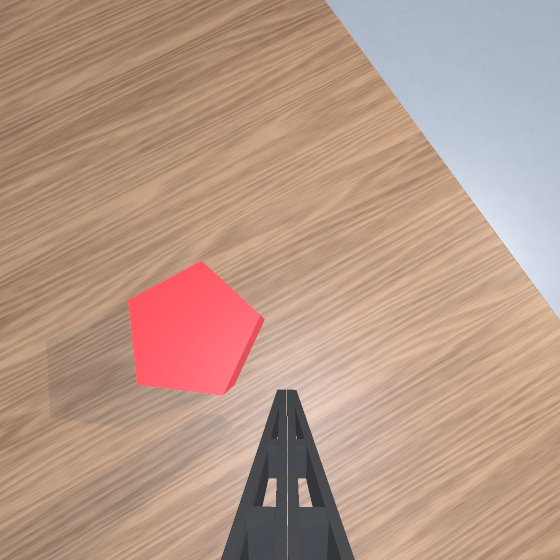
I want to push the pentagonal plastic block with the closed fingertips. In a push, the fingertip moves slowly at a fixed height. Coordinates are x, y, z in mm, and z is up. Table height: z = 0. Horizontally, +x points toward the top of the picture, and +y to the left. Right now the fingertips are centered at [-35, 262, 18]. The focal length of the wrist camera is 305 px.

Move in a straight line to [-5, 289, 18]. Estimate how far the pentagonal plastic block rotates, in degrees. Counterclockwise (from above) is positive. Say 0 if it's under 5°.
16
